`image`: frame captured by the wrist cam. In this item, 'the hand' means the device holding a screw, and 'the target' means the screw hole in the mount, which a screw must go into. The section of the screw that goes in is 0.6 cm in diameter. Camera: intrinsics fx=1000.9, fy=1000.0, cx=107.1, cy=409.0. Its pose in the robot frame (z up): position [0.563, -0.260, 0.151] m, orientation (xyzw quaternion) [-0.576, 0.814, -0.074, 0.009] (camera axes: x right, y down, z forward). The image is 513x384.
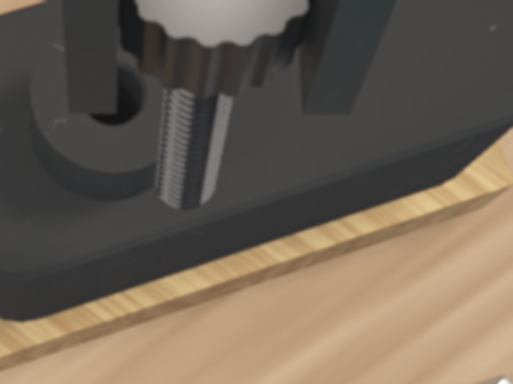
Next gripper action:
Tilt the screw's rear end 6 degrees right and 8 degrees to the near side, pivoting on its tip. Move the screw 0.0096 m left and 0.0104 m to the far side. Then slide it straight in.
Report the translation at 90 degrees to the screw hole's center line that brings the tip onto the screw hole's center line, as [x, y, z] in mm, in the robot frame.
[14.1, 2.0, 0.0]
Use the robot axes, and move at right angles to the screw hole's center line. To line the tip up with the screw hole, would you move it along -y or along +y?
+y
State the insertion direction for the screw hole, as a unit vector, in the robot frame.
[0.00, 0.00, -1.00]
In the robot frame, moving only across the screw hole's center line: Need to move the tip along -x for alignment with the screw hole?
No
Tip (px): (184, 184)
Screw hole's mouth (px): (112, 94)
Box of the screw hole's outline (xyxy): [80, 64, 143, 124]
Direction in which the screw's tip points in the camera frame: [0.00, 0.29, 0.96]
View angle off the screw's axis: 30 degrees
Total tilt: 10 degrees
